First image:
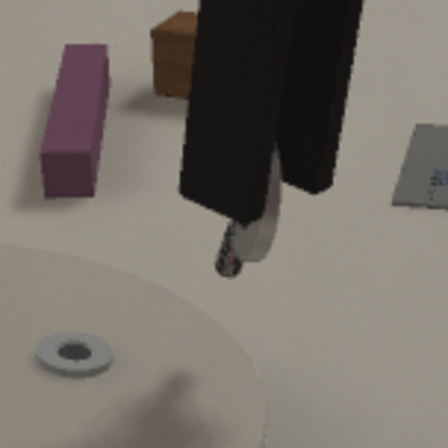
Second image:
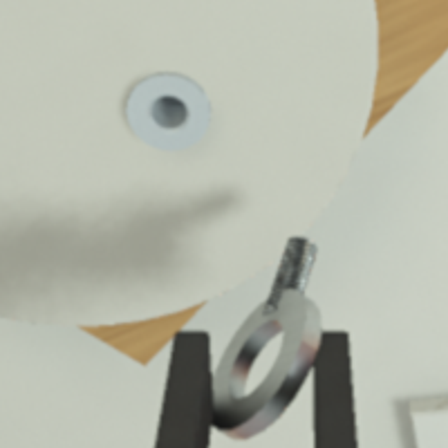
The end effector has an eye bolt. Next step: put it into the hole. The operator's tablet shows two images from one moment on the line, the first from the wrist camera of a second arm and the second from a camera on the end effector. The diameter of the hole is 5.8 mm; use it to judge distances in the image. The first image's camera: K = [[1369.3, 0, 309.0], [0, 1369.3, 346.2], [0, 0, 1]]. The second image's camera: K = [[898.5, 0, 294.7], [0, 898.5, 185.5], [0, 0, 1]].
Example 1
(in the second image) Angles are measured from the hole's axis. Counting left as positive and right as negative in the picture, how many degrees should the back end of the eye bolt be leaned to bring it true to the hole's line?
-13°
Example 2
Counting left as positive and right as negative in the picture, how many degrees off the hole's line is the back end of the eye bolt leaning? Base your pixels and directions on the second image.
13°
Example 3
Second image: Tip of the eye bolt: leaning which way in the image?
Right
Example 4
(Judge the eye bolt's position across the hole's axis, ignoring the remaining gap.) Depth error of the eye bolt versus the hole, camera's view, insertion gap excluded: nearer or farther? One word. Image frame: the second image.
farther
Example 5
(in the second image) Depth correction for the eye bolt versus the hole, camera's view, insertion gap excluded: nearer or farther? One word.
nearer
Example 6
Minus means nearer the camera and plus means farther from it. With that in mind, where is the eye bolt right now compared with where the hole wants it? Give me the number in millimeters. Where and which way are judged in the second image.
+12 mm
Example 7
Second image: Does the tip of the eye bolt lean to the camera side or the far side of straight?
It leans to the camera side, by 25°.
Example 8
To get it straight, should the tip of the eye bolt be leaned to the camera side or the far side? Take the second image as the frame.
Lean it 25° to the far side.
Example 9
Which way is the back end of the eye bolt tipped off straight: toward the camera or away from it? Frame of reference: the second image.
The back end is tipped away from the camera.
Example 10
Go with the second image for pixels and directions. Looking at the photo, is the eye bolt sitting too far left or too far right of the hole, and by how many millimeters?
Too far right, 23 mm
